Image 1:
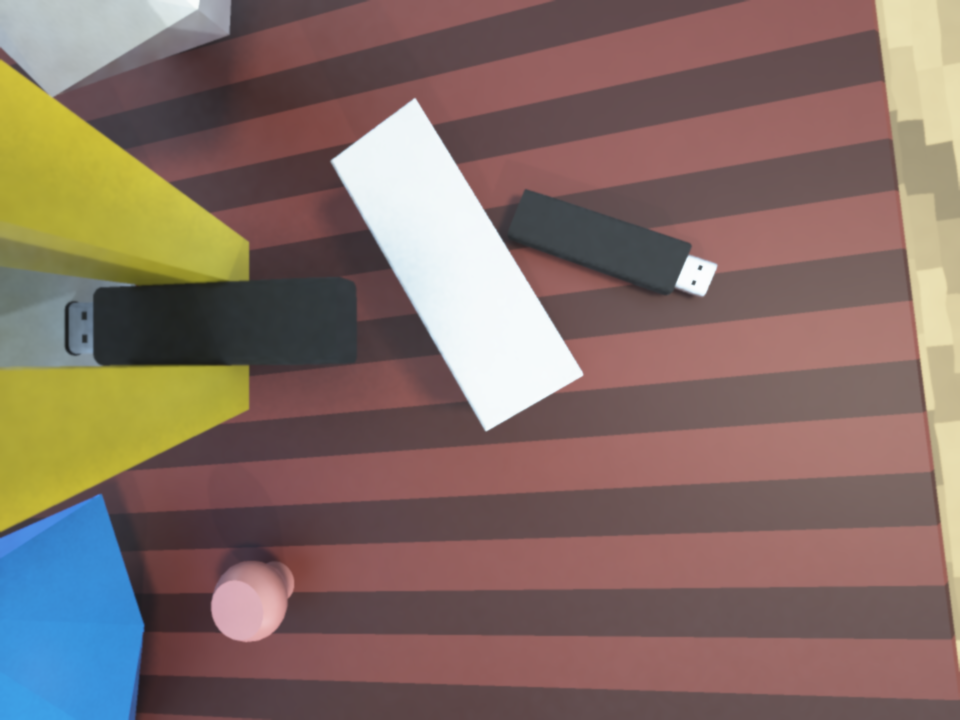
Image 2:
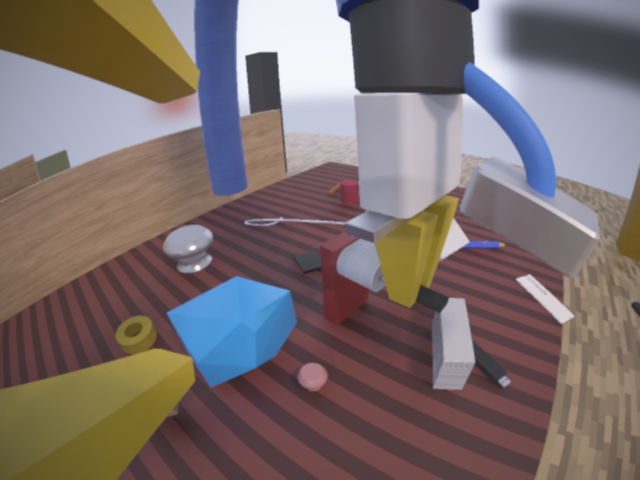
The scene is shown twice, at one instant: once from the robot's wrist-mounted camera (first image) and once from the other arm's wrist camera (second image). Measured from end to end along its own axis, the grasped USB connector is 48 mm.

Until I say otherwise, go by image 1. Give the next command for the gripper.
It's lined up and straight, so slide it straight in.
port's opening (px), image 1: (74,328)
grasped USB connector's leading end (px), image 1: (75,328)
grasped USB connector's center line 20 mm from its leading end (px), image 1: (180,325)
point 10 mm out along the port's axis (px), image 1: (125,327)
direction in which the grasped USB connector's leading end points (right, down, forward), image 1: [-0.98, 0.01, 0.20]
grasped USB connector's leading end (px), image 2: (382,276)
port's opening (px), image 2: (382,276)
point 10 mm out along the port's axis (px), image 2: (394,282)
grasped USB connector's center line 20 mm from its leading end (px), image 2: (407,288)
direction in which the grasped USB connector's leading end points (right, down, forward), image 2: [-0.72, -0.32, 0.62]
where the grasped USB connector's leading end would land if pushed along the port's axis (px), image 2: (382,276)
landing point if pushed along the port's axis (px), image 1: (74,328)
